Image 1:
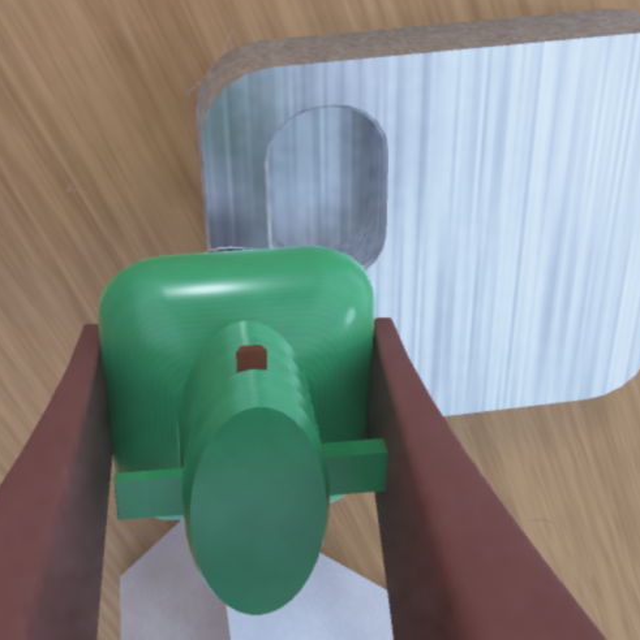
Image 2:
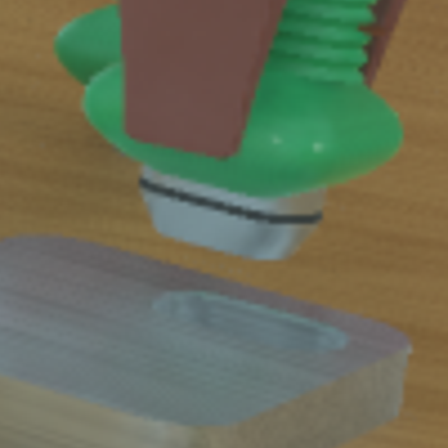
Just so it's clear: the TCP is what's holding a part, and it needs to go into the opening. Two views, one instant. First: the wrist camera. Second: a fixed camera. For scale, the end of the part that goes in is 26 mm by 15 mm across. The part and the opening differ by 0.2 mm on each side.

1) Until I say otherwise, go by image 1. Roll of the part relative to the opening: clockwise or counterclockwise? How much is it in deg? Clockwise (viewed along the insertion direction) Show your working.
Across its leading end, its midline runs from (185, 311) to (268, 305)
Matched to the opening, that would run from (185, 312) to (268, 304)
So it's rolled about 2° clockwise
Final answer: Clockwise, 2 degrees
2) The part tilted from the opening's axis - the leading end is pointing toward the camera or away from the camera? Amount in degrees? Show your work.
Leading end at (227, 308)
30 mm back along its center line: (250, 461)
If it were straight, that would be at (255, 459)
The difference has a component of 0.9 px away from the camera
At about 6.69 px/mm, that's 0.9 / 6.69 = 0.1 mm
Its rear end leans asin(0.1 / 30) = 0° that way
Final answer: 0 degrees
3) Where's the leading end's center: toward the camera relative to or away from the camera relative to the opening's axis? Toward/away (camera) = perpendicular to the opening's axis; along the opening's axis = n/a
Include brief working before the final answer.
Image 1: leading end at (227, 308), opening at (327, 199)
Image 2: leading end at (223, 241), opening at (248, 320)
Let g be the gap along the axis, d the offset away from image 1's camera, and s the offset to the right in image 1
s ≈ -17.1 mm
In image 1 it looks 8.7 mm out along the axis: 0.51 g + 0.86 d + 0.1 s = 8.7
In image 2 it looks 10.2 mm out along the axis: 0.96 g + 0.06 d - 0.26 s = 10.2
Solving: g = 5.4 mm, d = 8.9 mm
Final answer: Away
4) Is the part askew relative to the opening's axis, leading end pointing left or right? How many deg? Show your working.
Leading end at (227, 308)
30 mm back along its center line: (250, 461)
If it were straight, that would be at (255, 459)
The difference has a component of 5.4 px left
At about 8.96 px/mm, that's 5.4 / 8.96 = 0.6 mm
Its rear end leans asin(0.6 / 30) = 1° that way, so its leading end points right
Final answer: Right, 1 degree
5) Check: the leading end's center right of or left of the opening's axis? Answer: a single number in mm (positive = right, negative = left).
-17.1
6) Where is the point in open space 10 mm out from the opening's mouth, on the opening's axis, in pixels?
(342, 236)
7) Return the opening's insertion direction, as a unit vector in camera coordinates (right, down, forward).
[-0.12, -0.51, 0.85]
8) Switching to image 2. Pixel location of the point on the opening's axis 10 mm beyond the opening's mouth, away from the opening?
(259, 248)
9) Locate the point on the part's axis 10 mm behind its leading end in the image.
(234, 170)
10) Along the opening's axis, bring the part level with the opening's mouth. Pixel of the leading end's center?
(217, 279)
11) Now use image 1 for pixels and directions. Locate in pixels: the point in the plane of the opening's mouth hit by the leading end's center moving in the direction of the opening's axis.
(222, 286)
